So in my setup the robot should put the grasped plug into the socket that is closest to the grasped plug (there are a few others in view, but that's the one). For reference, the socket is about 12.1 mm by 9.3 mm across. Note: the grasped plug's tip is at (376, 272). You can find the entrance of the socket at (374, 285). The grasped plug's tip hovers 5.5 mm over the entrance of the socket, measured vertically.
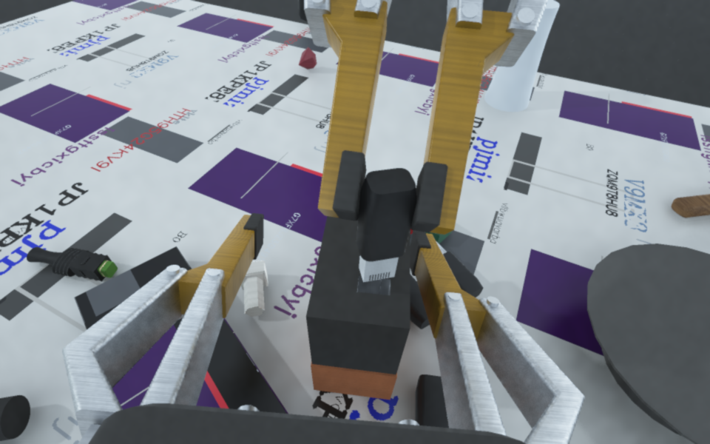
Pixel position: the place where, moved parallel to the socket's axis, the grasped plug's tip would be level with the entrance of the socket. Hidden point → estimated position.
(375, 281)
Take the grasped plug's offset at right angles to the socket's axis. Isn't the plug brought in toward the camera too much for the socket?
No
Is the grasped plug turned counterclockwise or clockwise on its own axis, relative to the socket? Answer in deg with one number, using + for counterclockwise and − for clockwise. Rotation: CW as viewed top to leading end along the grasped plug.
19
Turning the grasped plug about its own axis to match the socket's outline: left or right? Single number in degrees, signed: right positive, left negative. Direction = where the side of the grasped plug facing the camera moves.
-19
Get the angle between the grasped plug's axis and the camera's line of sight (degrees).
35
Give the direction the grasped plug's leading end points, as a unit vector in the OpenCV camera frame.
[-0.02, 0.67, 0.74]
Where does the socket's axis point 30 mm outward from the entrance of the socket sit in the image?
(380, 232)
